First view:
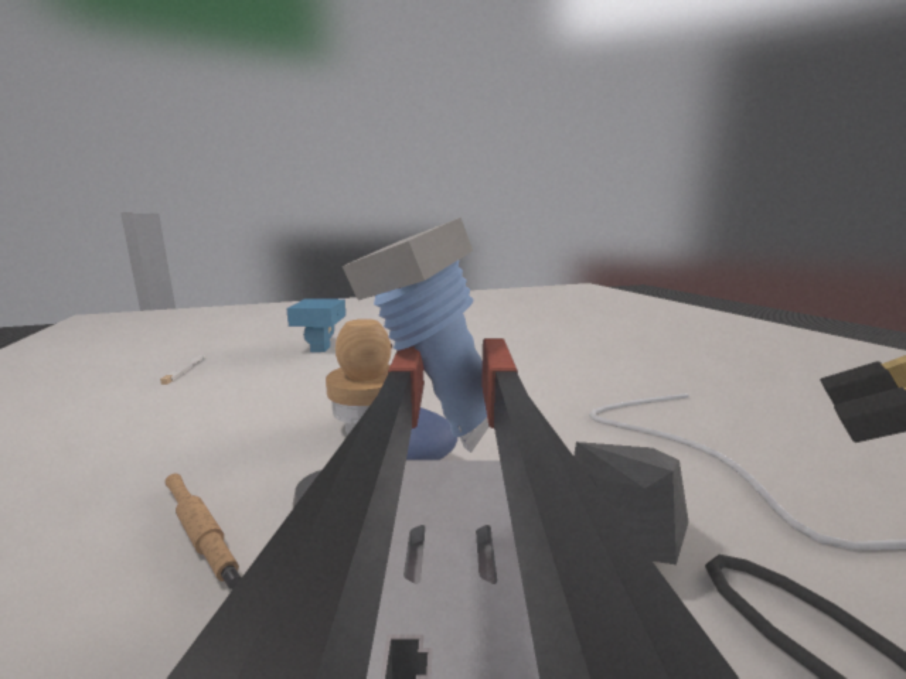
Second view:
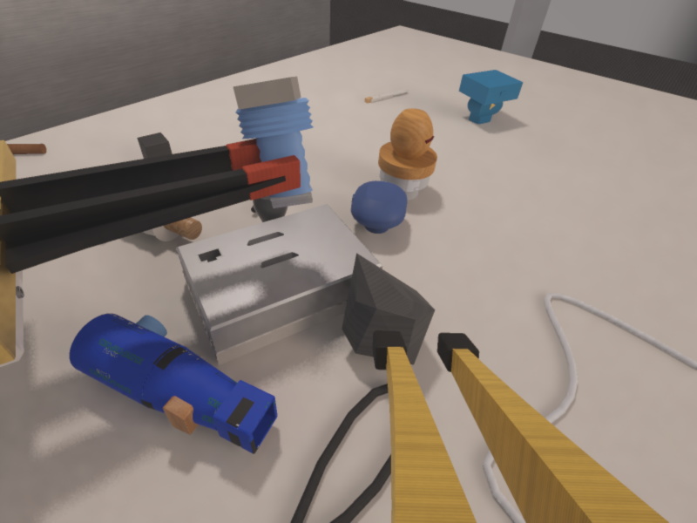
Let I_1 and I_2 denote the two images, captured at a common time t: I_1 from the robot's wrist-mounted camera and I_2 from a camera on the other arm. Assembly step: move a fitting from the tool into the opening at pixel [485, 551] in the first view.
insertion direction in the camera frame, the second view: [-0.05, 0.73, 0.68]
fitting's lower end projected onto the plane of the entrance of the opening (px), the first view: (480, 526)
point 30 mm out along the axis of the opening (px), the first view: (487, 463)
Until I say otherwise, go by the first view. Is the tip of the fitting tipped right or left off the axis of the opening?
right
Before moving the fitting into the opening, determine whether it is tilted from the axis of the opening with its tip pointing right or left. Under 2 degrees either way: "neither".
right
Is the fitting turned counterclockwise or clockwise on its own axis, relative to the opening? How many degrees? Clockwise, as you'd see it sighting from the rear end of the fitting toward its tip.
clockwise, 30 degrees
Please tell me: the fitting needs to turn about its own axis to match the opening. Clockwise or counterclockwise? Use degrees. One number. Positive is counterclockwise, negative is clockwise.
30
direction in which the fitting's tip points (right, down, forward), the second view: [0.15, 0.89, 0.42]
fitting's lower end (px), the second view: (293, 204)
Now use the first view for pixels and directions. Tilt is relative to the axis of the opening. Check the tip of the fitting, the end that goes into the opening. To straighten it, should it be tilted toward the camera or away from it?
Toward the camera
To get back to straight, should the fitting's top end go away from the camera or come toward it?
Away
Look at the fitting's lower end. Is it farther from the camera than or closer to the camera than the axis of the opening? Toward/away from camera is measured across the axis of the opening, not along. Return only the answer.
farther
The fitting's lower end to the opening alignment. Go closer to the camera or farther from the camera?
closer
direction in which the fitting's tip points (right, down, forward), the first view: [0.36, 0.89, 0.27]
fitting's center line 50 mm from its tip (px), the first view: (418, 277)
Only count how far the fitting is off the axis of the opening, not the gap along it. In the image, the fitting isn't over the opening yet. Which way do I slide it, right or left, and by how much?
Right, 1.8 mm
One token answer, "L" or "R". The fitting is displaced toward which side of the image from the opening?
L
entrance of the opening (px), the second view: (278, 259)
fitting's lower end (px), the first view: (482, 431)
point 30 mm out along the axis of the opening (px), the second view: (275, 217)
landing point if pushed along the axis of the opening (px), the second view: (295, 252)
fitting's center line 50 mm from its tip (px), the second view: (271, 104)
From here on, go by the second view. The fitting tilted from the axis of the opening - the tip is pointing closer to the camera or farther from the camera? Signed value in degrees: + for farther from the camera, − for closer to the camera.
-20
